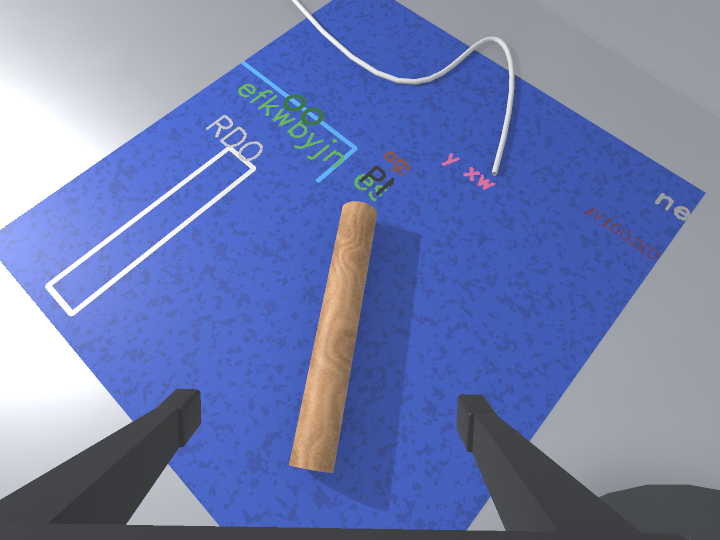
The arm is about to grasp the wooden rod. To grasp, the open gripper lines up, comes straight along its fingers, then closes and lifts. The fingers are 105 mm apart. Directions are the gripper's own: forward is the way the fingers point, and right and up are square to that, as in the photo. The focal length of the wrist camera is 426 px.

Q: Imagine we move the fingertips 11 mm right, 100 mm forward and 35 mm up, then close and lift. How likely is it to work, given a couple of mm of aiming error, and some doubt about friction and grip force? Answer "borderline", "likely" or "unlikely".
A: borderline
